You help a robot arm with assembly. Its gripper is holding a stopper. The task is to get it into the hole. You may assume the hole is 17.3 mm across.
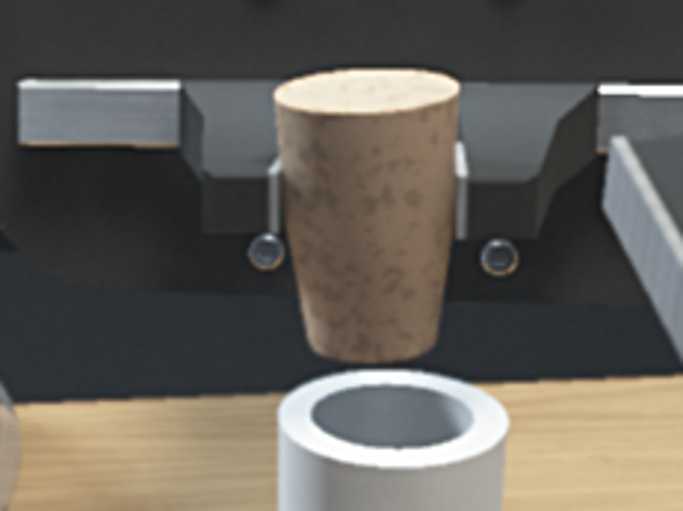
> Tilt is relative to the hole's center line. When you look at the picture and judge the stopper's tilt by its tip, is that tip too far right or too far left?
The tip is too far right.

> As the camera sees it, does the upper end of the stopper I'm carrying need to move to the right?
Yes

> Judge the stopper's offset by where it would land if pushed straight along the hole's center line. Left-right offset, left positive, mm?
2 mm
